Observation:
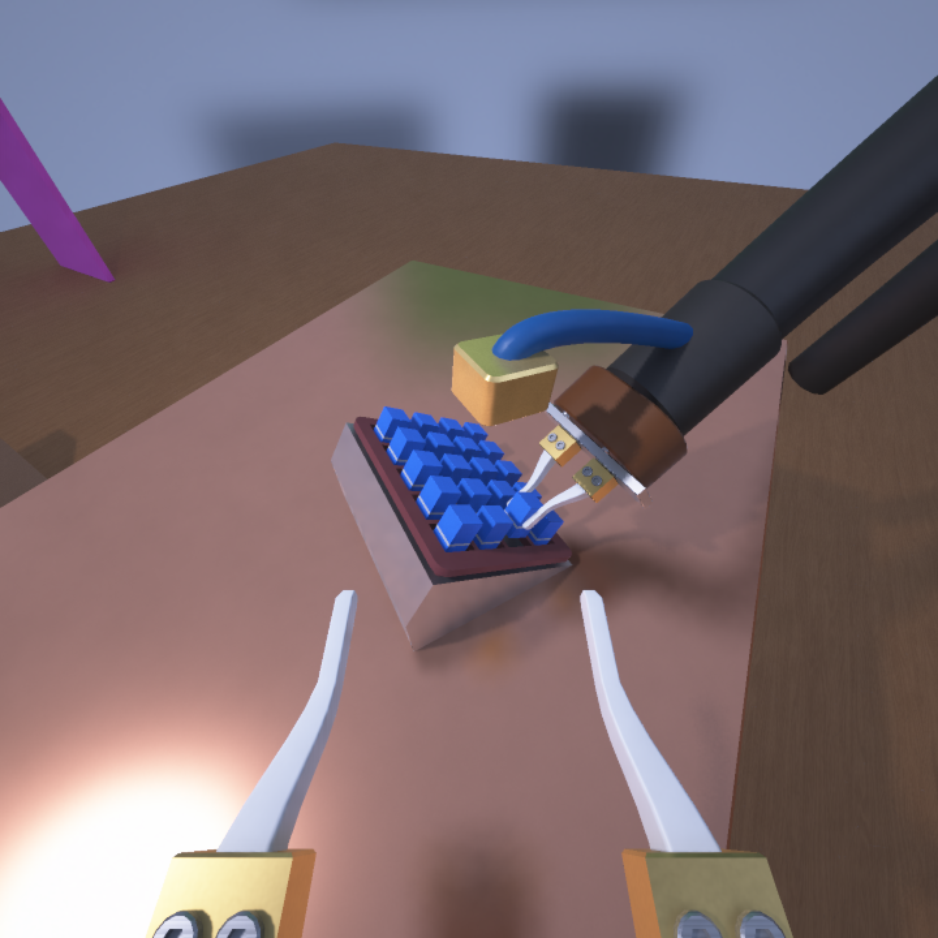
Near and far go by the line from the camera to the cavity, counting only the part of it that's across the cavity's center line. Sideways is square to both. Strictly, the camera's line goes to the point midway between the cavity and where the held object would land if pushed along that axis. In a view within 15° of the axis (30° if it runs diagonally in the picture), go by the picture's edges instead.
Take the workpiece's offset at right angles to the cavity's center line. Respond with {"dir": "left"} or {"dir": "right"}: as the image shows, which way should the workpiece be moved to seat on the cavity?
{"dir": "right"}

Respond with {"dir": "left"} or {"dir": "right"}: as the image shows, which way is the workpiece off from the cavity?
{"dir": "left"}

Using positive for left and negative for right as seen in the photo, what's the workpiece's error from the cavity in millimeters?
+2 mm
